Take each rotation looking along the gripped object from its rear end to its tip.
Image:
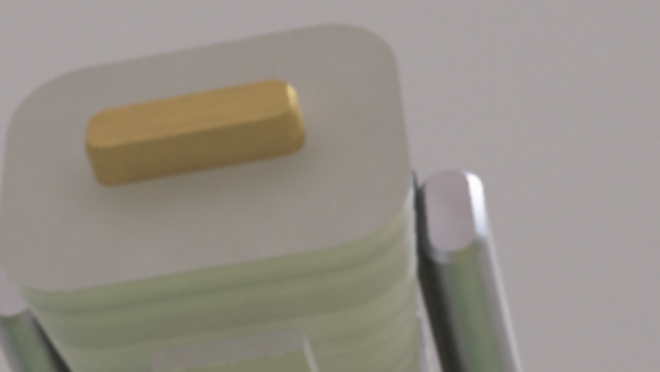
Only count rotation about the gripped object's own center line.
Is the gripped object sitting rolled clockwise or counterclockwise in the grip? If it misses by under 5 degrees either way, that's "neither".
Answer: neither

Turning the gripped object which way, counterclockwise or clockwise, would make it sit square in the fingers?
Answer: Counterclockwise
